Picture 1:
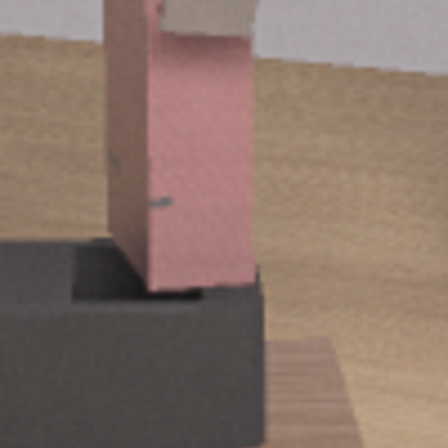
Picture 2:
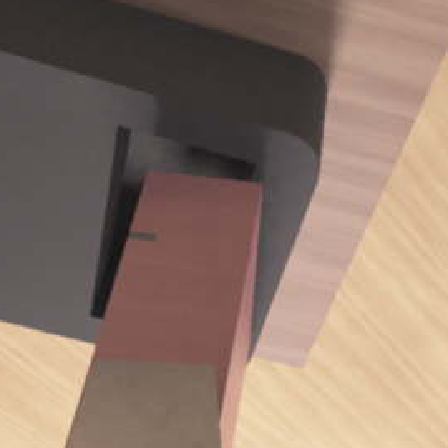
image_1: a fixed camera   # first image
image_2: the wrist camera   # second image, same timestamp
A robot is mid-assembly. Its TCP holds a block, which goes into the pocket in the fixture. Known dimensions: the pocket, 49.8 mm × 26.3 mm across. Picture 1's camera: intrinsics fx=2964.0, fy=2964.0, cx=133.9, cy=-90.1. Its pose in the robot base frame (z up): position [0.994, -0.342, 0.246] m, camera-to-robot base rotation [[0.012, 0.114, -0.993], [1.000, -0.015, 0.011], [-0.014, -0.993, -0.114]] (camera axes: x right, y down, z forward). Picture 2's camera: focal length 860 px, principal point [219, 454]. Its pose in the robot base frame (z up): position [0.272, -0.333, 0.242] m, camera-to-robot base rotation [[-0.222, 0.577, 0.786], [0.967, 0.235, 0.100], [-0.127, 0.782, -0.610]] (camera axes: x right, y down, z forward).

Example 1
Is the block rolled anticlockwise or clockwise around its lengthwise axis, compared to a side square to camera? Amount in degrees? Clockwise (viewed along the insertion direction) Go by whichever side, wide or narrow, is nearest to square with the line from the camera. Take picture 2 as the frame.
anticlockwise, 9°
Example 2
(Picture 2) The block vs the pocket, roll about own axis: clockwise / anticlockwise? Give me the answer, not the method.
anticlockwise
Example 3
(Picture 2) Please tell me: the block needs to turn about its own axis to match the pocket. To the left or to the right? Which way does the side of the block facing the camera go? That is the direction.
right
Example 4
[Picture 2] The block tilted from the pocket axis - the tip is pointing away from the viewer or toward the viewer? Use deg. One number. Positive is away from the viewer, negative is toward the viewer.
-3
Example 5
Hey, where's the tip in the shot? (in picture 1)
[178, 257]
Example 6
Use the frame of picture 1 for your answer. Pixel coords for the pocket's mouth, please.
[136, 272]
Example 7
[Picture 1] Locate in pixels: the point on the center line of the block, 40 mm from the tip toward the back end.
[176, 69]
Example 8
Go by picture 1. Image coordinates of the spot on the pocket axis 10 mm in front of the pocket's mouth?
[135, 225]
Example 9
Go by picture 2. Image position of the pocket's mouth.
[164, 247]
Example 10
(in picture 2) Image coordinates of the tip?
[203, 266]
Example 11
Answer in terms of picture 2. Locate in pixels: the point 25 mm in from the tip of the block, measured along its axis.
[183, 357]
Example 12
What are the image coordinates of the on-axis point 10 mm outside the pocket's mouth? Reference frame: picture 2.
[156, 279]
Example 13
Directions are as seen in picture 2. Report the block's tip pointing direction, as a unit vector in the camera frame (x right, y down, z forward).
[0.14, -0.81, 0.57]
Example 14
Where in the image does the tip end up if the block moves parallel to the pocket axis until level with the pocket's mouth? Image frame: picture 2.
[206, 257]
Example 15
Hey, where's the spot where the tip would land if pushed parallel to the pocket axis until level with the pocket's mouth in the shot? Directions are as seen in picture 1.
[178, 271]
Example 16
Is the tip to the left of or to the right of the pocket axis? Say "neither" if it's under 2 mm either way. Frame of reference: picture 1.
right
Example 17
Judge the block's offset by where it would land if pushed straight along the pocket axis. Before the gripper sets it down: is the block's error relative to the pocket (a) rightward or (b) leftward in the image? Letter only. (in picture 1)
a
